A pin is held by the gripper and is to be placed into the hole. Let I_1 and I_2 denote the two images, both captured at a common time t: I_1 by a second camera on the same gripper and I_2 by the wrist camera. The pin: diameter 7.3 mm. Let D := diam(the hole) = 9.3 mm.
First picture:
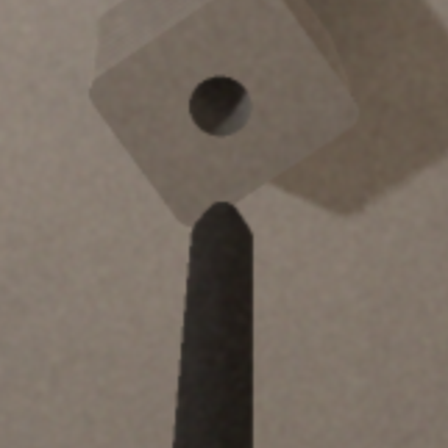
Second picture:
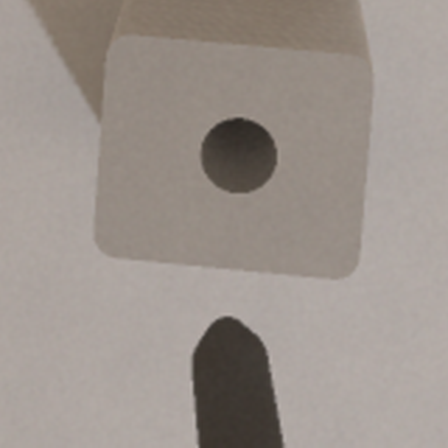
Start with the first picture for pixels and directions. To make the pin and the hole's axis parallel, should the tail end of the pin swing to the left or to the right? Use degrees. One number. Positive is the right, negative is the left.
5
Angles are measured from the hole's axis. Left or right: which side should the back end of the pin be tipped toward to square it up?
Right
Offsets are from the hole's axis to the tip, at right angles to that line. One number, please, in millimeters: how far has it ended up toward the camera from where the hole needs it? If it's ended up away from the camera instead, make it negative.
+2.7 mm
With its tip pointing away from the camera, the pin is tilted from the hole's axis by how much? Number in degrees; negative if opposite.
-3
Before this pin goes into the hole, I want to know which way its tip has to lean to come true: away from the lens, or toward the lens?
Away from the lens
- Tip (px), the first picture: (223, 216)
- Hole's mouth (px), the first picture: (220, 106)
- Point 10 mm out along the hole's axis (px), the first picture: (224, 139)
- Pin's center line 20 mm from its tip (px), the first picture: (217, 337)
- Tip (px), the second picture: (226, 336)
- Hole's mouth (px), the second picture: (238, 155)
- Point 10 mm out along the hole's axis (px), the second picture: (236, 194)
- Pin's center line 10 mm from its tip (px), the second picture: (234, 399)
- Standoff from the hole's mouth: 33.6 mm
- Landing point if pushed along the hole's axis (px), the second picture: (236, 180)
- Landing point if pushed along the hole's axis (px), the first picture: (209, 90)
